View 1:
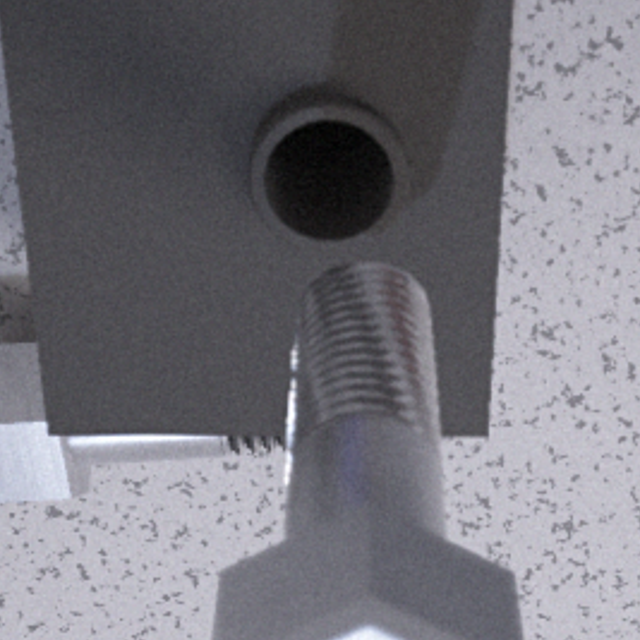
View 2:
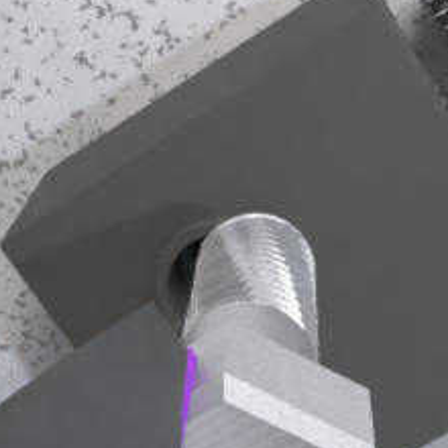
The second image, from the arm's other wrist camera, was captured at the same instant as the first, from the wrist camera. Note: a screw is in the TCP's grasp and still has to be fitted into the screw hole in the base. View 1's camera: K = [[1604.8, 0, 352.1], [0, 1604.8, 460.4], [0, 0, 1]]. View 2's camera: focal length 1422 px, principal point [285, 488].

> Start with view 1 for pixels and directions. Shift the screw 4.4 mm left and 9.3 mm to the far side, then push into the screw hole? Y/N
No. That move goes the wrong way. Shift the screw 4.4 mm left and 9.3 mm to the near side. Then guide it straight in.
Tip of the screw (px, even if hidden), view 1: [363, 316]
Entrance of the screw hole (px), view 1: [328, 181]
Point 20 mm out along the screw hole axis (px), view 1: [326, 251]
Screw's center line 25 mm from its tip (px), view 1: [364, 427]
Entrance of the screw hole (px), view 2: [222, 287]
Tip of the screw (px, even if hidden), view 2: [256, 268]
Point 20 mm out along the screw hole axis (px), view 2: [214, 334]
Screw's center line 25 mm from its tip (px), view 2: [250, 334]
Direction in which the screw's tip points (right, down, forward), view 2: [0.01, -0.45, 0.89]
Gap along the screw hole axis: 18.0 mm
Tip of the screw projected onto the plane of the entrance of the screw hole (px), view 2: [260, 230]
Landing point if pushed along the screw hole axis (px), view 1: [362, 250]
